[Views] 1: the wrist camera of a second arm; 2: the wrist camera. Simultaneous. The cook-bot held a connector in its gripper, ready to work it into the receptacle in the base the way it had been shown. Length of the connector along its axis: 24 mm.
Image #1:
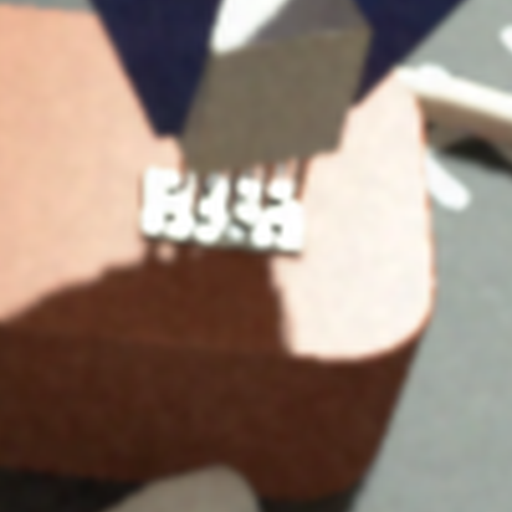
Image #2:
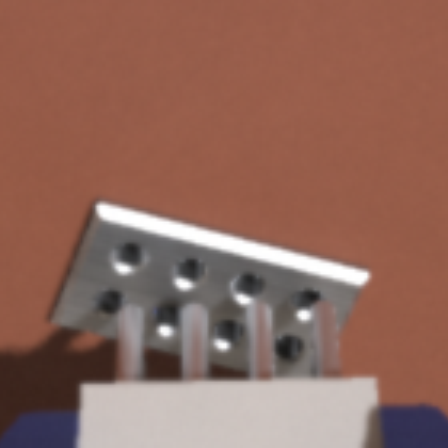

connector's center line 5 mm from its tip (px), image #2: [229, 401]
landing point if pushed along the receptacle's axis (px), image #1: [233, 210]
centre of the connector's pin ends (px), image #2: [227, 337]
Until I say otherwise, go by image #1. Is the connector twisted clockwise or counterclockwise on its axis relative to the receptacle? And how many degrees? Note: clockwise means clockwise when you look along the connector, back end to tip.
20 degrees counterclockwise
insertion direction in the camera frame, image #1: [0.00, 0.66, 0.75]
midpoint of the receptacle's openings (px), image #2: [209, 304]
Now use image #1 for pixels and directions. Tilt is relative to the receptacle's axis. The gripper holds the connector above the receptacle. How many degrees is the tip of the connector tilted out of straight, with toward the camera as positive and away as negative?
+2°
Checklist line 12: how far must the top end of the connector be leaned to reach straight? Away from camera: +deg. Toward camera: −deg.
-2°
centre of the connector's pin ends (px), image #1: [237, 195]
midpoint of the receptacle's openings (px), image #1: [223, 209]
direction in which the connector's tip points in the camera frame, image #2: [0.01, -0.41, 0.91]
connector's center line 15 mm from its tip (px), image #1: [262, 83]
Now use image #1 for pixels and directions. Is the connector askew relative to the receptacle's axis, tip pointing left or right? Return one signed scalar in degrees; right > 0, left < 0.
1
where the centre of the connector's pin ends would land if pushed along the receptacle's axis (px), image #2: [226, 309]
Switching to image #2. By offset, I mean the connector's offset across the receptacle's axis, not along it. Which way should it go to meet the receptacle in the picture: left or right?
Left
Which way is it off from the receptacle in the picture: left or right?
Right
